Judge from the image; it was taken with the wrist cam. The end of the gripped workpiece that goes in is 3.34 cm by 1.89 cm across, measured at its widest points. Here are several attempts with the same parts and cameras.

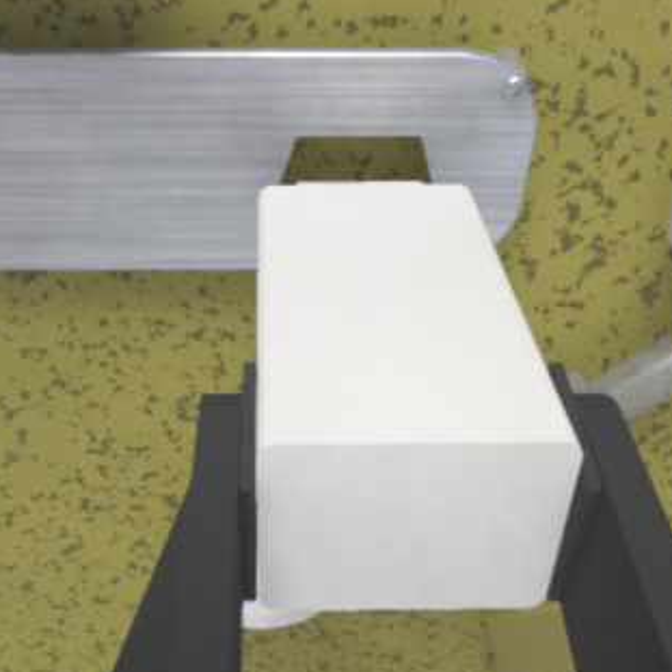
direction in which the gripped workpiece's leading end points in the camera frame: [-0.01, -0.63, 0.78]
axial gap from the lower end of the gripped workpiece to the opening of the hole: 9.2 mm

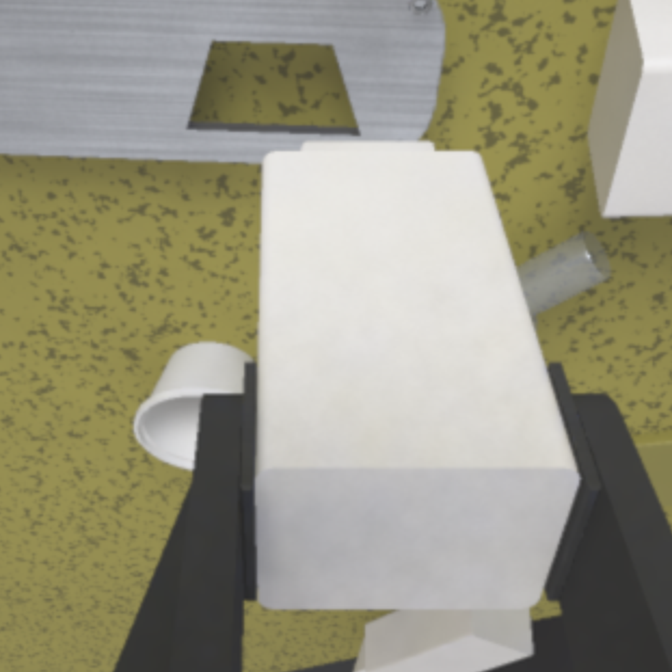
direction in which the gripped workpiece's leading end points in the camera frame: [0.00, -0.72, 0.69]
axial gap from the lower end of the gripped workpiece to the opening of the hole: 26.7 mm

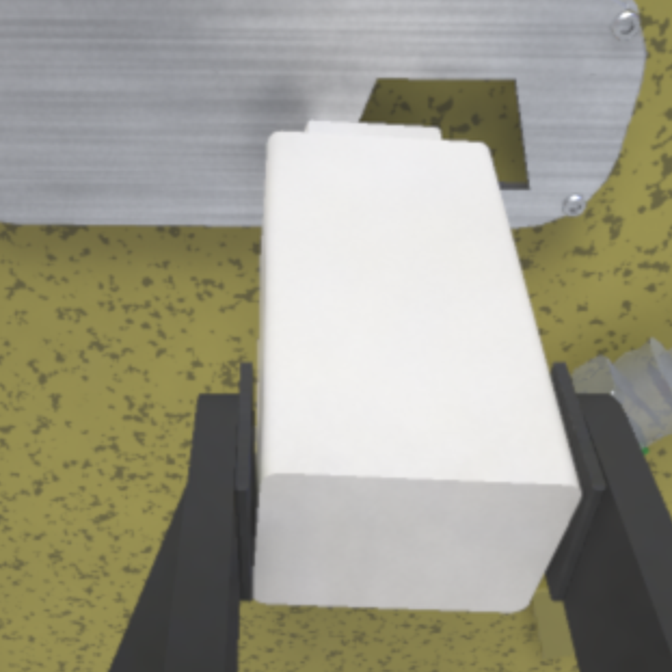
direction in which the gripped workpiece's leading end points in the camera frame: [0.00, -0.76, 0.65]
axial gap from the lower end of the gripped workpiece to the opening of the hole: 0.1 mm

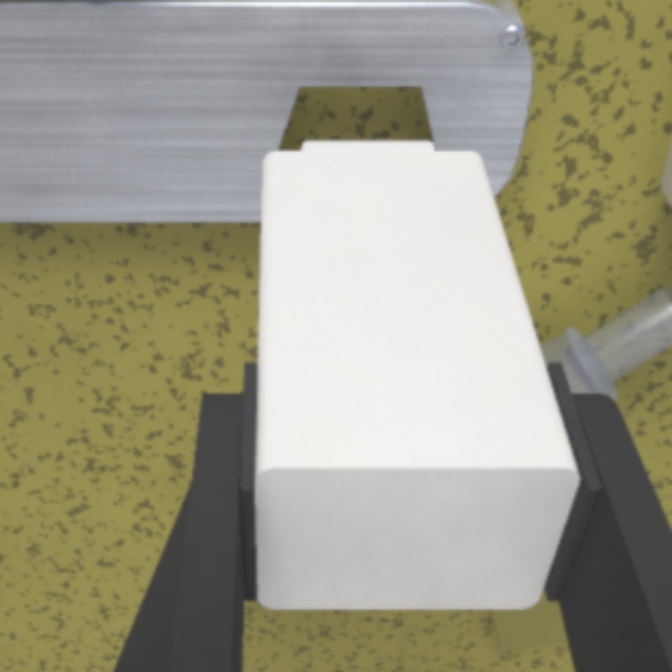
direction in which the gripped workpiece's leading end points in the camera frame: [0.00, -0.72, 0.69]
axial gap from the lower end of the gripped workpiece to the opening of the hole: 18.7 mm
